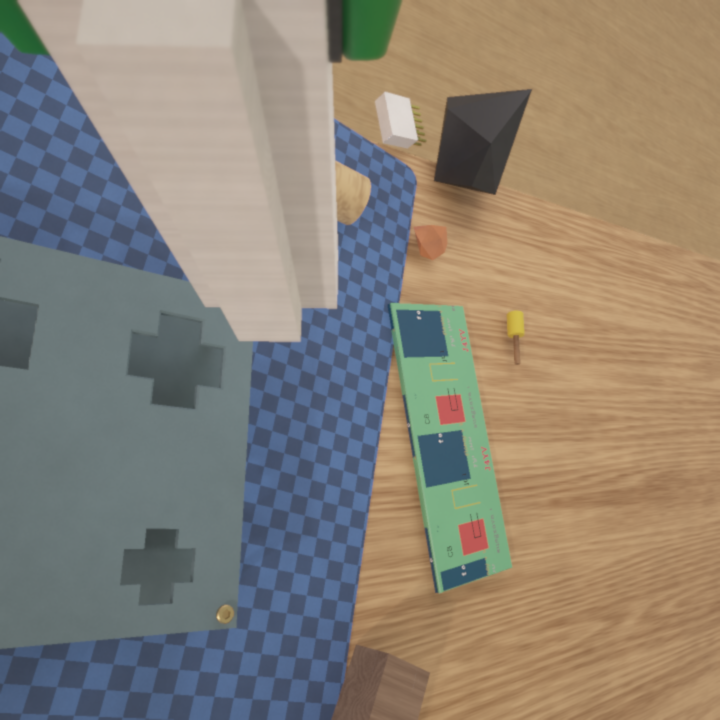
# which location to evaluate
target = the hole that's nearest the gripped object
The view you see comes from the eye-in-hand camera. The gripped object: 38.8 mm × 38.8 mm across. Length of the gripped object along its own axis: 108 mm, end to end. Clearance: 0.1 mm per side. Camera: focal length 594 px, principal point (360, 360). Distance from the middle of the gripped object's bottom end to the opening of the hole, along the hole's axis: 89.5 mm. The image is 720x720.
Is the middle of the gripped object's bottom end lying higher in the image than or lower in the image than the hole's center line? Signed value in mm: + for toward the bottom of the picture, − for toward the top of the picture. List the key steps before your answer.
Tip at (272, 279), hole at (178, 360)
Gap along the axis ≈ 89.5 mm
Pushed straight in, it lands at (175, 350)
Its miss has a component of 9.2 px toward the top of the picture
Scale that way ≈ 2.3 px/mm
Offset = 9.2 / 2.3 = 4.0 mm
Answer: -4.0

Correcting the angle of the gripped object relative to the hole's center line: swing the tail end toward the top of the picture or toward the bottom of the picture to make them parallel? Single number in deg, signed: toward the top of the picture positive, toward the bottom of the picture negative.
-1

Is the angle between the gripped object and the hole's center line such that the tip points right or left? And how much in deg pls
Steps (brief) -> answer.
Tip at (272, 279)
50 mm back along its center line: (245, 185)
If it were straight, that would be at (369, 208)
The difference has a component of 112.1 px left
At about 4.06 px/mm, that's 112.1 / 4.06 = 27.6 mm
Its tail end leans asin(27.6 / 50) = 34° that way, so its tip points right
Answer: Right, 34 degrees

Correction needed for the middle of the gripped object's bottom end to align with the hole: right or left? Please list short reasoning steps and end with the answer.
Tip at (272, 279), hole at (178, 360)
Gap along the axis ≈ 89.5 mm
Pushed straight in, it lands at (175, 350)
Its miss has a component of 3.6 px left
Scale that way ≈ 2.39 px/mm
Offset = 3.6 / 2.39 = 1.5 mm
Answer: Right

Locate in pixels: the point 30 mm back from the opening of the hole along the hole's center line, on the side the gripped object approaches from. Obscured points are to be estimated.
(204, 342)

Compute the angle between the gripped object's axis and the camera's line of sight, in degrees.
25 degrees

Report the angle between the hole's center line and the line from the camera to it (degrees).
23 degrees

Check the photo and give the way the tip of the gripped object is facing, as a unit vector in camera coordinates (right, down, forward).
[-0.02, 0.29, 0.96]

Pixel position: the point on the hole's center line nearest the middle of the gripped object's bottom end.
(276, 293)
